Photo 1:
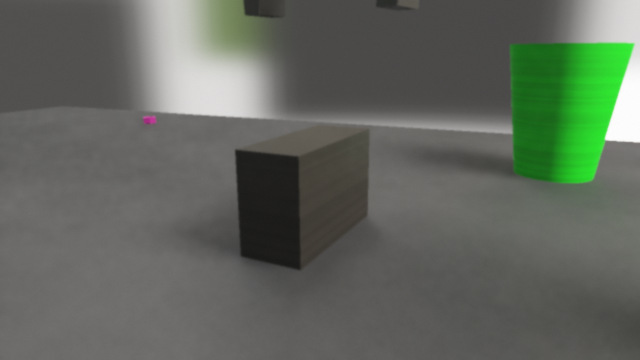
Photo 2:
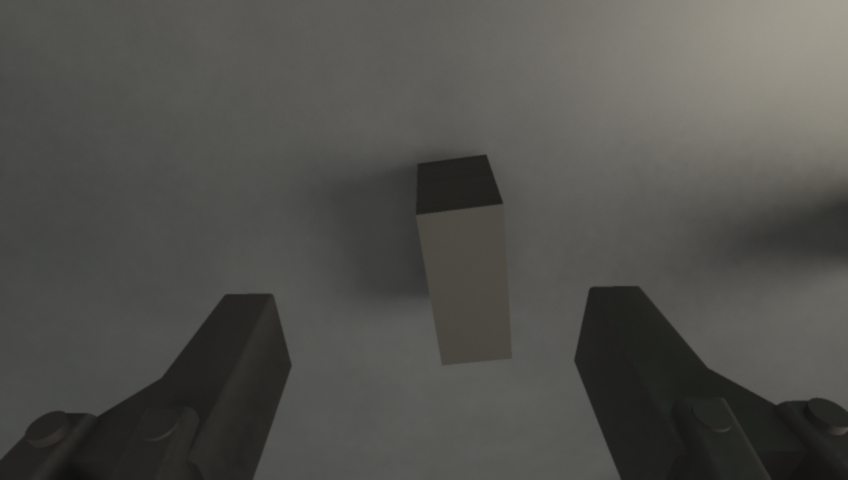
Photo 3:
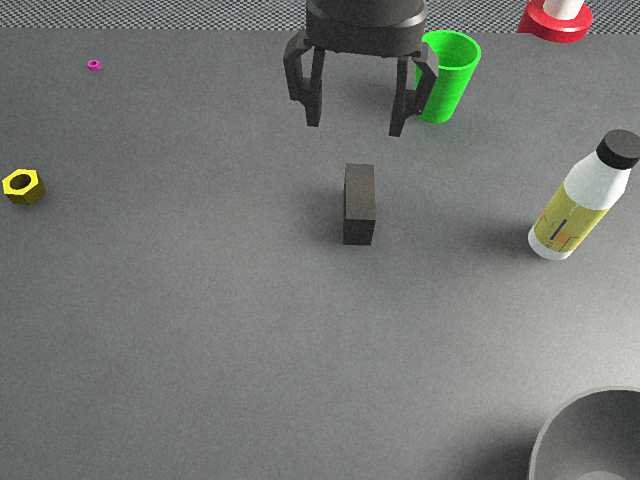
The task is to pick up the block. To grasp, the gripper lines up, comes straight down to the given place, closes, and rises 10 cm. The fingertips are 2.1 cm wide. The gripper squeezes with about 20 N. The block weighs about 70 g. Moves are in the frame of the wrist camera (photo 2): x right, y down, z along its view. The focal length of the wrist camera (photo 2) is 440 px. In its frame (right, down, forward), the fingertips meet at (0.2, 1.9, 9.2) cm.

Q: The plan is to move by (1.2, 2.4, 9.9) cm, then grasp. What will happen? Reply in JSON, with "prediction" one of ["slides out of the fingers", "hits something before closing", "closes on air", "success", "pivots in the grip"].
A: {"prediction": "success"}
